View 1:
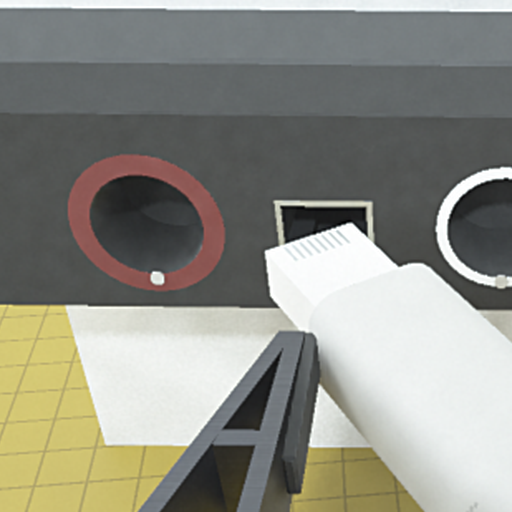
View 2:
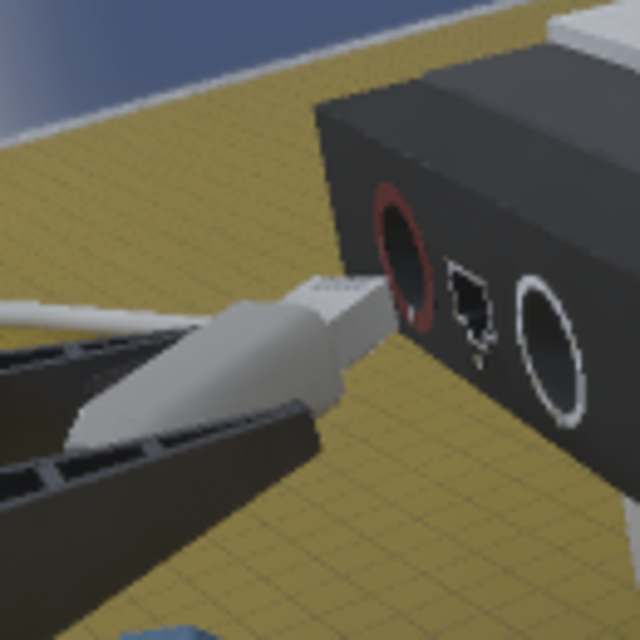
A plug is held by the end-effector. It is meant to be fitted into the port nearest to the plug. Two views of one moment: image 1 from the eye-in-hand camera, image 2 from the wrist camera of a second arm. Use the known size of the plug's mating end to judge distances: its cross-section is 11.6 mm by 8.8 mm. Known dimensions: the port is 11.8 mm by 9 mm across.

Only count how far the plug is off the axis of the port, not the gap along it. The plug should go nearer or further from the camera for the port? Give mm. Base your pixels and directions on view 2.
Further, 1.5 mm.
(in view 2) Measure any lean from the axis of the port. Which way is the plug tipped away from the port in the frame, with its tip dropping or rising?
rising
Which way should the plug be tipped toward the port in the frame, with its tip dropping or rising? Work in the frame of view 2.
dropping
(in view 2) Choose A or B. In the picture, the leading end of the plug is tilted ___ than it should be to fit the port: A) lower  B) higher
B
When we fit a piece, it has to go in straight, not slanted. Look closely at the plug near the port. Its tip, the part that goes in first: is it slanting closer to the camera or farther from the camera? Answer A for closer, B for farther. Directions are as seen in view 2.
B
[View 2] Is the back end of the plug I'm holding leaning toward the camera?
Yes.
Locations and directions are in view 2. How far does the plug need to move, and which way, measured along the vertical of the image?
3.9 mm toward the bottom
